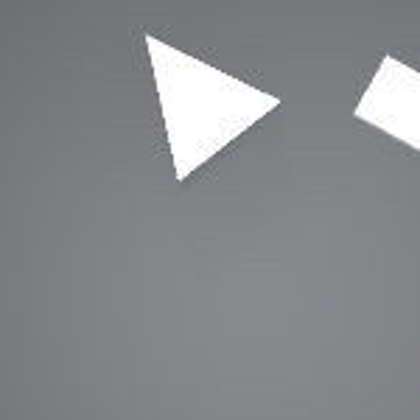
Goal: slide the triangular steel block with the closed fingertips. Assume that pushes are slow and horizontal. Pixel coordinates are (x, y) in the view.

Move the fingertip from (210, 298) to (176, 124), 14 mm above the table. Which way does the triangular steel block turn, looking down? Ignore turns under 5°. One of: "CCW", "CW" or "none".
CW

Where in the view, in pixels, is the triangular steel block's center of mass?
(203, 112)

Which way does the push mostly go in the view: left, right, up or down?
up
